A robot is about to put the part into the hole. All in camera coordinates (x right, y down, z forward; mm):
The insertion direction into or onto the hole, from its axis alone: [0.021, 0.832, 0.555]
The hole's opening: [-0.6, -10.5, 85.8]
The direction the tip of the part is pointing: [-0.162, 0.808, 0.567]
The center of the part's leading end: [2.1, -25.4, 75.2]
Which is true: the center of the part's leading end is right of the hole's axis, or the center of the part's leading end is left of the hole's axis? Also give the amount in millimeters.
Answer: Right, 3.1 mm
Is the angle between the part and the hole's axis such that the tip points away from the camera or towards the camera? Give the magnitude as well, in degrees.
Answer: Away, 1°
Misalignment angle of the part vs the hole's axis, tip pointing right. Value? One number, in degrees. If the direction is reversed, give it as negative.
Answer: -11
